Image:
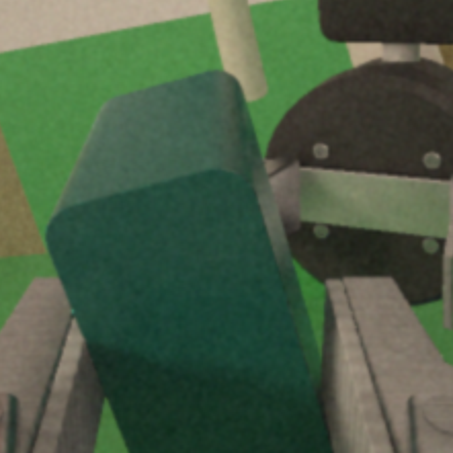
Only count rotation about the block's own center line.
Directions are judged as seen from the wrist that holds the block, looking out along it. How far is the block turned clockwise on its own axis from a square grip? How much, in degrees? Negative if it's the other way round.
-16
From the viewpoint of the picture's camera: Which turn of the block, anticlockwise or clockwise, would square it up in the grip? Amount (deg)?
16° clockwise
